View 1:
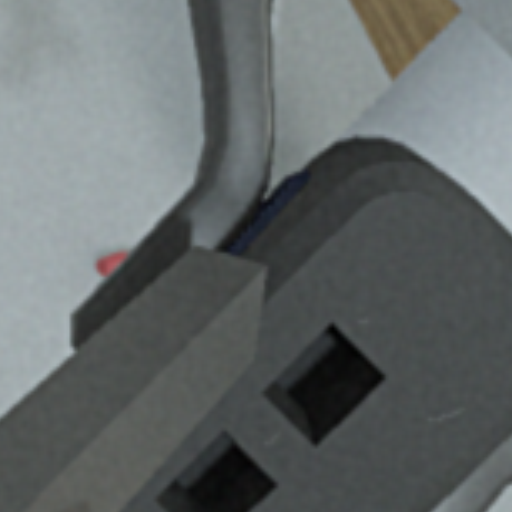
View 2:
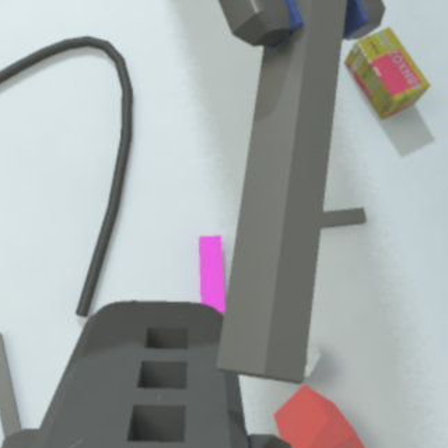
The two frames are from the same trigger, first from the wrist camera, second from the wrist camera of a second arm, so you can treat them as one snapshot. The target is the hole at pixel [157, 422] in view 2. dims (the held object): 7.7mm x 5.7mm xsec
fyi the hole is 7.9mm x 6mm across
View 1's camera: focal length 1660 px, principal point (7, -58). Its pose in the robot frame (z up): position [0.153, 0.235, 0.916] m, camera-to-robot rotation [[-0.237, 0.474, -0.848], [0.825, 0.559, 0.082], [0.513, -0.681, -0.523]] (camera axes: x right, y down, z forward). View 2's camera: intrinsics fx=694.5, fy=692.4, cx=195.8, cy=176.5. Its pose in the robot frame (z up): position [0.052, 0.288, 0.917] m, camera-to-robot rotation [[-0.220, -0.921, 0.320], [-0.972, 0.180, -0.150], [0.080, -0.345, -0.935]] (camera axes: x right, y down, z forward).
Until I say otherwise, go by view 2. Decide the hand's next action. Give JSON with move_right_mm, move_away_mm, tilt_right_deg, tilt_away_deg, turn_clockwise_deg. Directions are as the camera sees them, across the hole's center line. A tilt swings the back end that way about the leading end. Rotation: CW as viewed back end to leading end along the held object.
{"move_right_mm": -10.7, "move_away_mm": -0.5, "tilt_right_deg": -7, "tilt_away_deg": -25, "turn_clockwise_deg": 35}
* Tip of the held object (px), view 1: (226, 300)
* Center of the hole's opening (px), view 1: (323, 385)
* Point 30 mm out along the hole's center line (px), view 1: (367, 504)
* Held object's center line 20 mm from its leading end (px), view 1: (115, 411)
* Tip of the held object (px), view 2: (258, 377)
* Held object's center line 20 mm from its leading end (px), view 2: (282, 199)
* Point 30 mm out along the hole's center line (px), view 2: (162, 147)
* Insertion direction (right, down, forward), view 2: [-0.02, 0.99, 0.15]
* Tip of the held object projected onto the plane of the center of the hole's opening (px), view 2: (256, 424)
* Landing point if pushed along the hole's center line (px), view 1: (224, 287)
